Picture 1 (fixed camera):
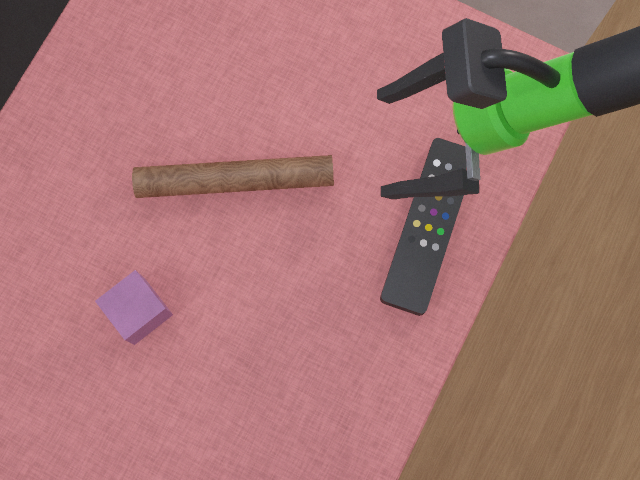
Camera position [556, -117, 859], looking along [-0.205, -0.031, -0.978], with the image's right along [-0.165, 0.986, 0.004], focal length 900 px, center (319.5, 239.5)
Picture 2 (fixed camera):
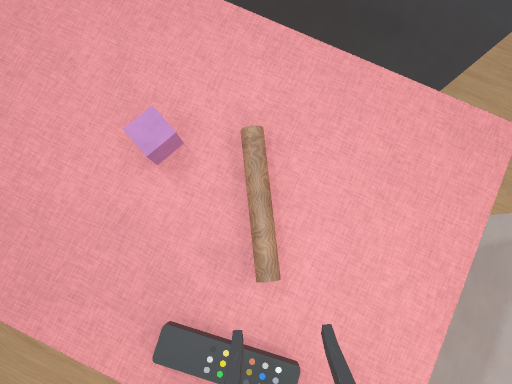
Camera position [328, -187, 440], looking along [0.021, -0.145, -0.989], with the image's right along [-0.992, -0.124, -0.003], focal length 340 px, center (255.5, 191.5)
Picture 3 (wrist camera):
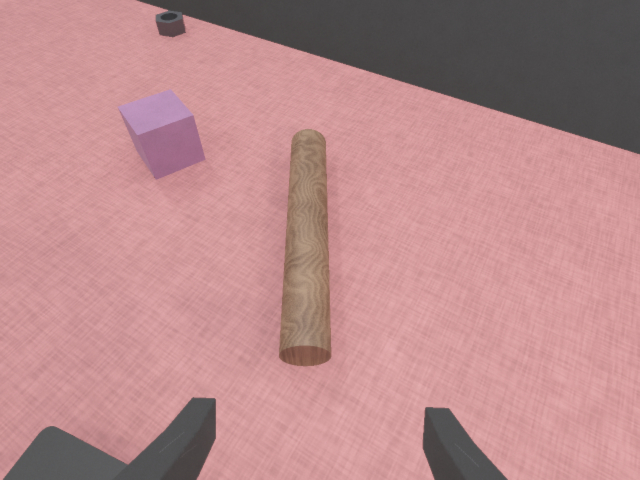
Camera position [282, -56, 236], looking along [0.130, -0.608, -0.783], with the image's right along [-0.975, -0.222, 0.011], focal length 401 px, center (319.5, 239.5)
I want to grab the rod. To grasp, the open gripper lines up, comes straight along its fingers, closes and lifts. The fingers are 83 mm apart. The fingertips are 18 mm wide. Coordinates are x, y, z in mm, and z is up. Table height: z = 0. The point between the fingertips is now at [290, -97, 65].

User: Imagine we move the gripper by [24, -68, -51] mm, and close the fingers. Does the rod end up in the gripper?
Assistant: Yes

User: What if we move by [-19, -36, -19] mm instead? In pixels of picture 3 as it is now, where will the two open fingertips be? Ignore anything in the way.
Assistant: [288, 361] and [460, 368]

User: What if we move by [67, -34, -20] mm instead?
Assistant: [126, 329] and [287, 336]
